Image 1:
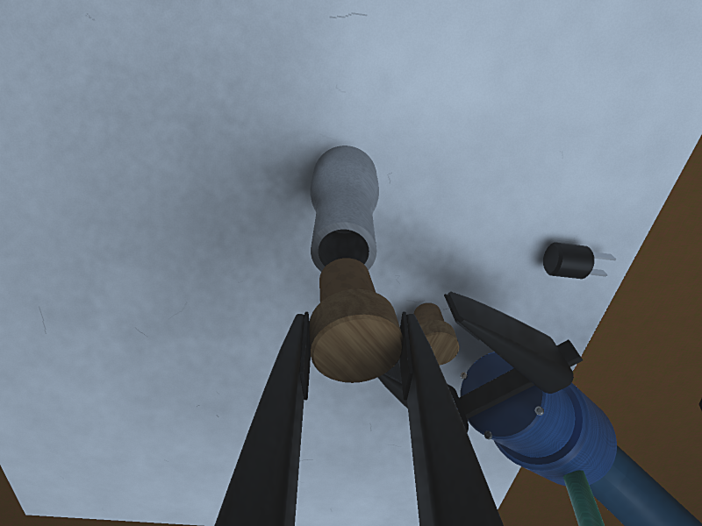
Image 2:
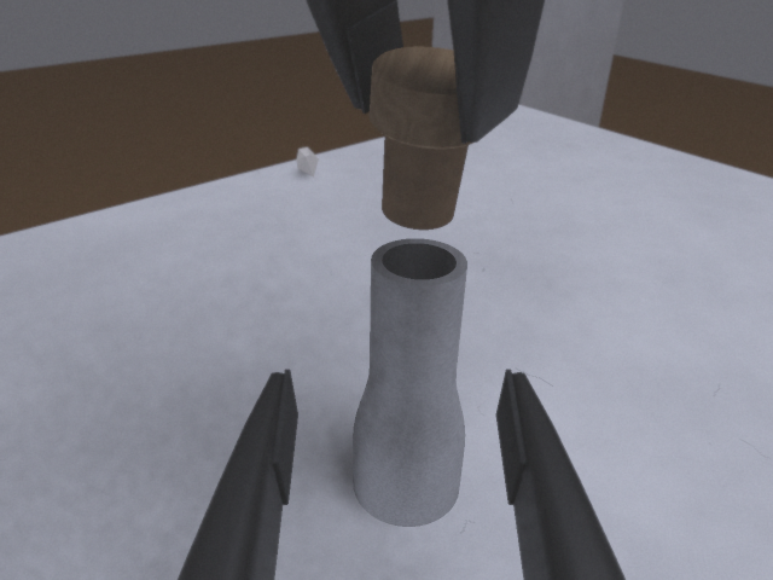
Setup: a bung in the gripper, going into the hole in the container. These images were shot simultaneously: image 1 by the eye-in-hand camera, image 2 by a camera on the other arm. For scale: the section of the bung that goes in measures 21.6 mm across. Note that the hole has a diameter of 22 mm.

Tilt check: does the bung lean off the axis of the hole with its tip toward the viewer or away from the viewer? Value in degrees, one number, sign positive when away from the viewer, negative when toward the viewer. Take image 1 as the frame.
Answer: -3
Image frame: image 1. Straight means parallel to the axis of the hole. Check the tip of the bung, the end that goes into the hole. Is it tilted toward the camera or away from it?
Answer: Toward the camera
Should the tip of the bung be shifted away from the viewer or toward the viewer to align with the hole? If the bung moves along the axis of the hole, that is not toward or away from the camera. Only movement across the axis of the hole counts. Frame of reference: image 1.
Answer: Toward
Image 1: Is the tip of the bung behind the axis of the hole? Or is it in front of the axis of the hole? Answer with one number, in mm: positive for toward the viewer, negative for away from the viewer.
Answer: -2.6
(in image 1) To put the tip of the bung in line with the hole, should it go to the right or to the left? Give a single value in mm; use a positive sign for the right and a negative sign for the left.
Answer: -0.6
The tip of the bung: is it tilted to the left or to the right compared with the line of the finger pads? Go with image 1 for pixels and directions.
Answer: Left
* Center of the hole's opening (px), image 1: (343, 252)
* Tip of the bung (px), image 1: (344, 279)
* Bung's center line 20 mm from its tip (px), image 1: (350, 312)
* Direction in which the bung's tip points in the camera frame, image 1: [-0.11, -0.55, 0.83]
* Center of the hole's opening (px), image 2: (419, 260)
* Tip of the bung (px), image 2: (417, 210)
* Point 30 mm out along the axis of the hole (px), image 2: (424, 163)
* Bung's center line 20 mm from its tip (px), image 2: (426, 143)
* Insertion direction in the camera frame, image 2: [-0.02, 0.85, 0.53]
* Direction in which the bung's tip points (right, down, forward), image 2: [-0.08, 0.78, 0.62]
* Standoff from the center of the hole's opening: 17.3 mm
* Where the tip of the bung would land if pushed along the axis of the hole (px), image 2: (414, 264)
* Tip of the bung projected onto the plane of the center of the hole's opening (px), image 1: (344, 257)
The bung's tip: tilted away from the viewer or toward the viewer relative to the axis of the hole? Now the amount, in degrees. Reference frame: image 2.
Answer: 6° away
